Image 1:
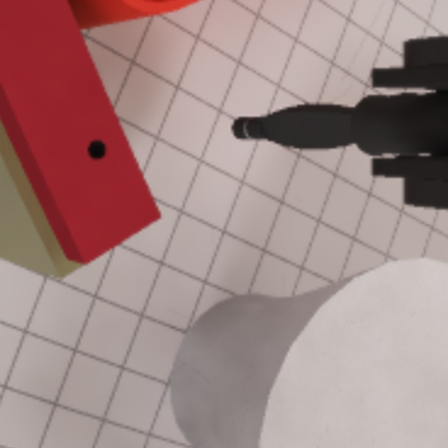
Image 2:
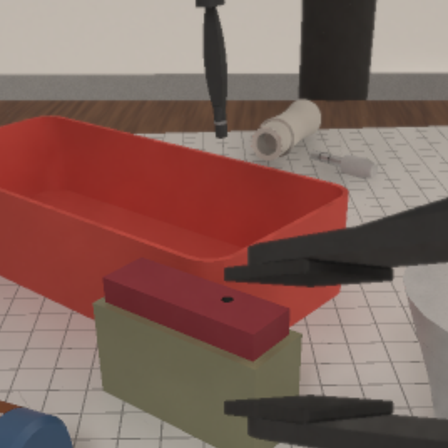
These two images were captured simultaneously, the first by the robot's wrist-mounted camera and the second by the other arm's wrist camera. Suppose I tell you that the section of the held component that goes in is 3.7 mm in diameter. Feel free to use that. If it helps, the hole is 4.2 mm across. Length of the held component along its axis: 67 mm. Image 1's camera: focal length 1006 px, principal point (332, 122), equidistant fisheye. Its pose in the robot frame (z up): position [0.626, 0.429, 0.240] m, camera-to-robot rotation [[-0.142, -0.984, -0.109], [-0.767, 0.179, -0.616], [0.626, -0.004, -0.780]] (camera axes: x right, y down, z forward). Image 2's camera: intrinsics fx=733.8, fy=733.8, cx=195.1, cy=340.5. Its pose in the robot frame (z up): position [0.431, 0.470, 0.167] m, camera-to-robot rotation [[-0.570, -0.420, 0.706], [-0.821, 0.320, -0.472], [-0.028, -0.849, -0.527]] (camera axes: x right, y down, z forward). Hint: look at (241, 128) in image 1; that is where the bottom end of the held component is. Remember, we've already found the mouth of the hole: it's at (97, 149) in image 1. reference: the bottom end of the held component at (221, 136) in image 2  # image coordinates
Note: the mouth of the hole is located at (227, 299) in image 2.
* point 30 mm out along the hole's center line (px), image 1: (167, 153)
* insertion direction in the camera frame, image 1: [-0.63, 0.00, 0.78]
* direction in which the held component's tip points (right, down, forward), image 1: [-0.56, 0.02, 0.83]
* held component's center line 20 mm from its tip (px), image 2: (215, 67)
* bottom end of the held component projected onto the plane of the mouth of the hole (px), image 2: (223, 293)
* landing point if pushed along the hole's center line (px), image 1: (99, 128)
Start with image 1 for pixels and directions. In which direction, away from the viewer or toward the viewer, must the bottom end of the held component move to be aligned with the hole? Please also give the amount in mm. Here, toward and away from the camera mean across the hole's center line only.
toward, 0.5 mm
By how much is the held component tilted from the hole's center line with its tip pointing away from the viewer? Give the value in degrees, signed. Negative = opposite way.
5
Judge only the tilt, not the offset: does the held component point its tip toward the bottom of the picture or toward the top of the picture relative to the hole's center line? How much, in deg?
down, 1 deg
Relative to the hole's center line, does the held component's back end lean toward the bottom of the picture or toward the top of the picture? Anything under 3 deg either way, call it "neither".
neither
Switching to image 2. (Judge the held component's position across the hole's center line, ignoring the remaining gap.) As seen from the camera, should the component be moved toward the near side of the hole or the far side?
near
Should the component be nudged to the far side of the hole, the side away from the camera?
No
